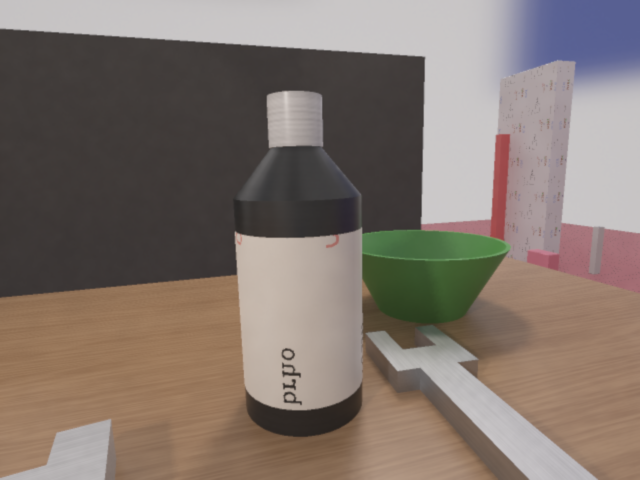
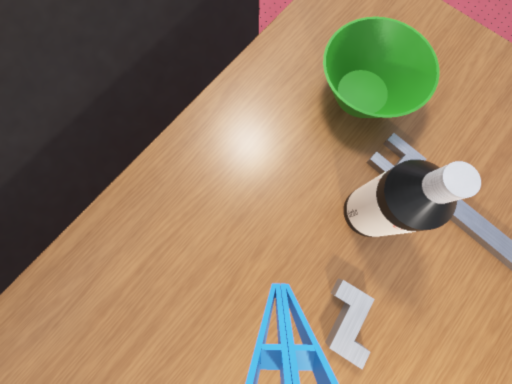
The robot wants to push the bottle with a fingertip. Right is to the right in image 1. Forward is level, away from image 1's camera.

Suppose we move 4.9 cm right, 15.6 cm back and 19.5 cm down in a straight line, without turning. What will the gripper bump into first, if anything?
Nothing
